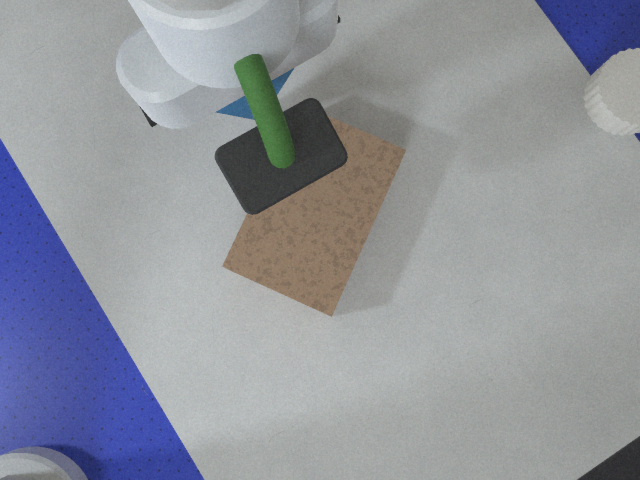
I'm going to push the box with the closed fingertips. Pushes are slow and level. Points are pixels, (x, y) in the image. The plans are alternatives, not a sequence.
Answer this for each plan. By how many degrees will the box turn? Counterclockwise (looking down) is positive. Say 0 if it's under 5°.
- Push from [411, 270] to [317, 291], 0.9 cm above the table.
-19
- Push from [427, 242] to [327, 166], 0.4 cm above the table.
38
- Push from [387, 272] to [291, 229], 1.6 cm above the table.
-34
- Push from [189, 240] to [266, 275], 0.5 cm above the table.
22
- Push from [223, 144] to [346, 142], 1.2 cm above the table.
-31
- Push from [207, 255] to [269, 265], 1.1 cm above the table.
21
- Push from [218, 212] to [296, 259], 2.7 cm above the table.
30
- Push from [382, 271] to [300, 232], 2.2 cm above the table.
-28
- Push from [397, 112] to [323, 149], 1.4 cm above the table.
15
